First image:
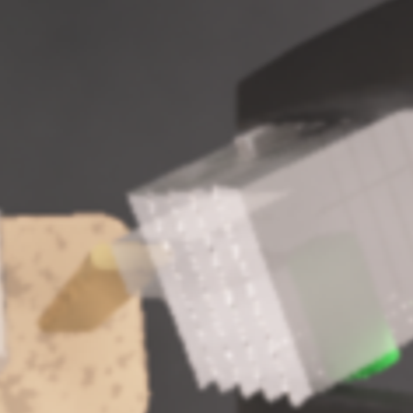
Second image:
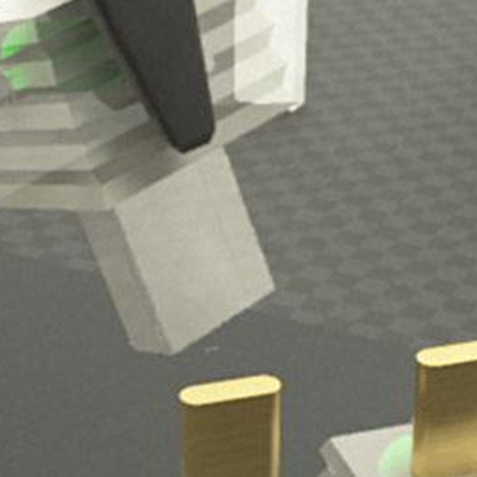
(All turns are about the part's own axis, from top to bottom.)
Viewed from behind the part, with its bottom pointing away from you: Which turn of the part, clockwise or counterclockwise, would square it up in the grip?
Clockwise
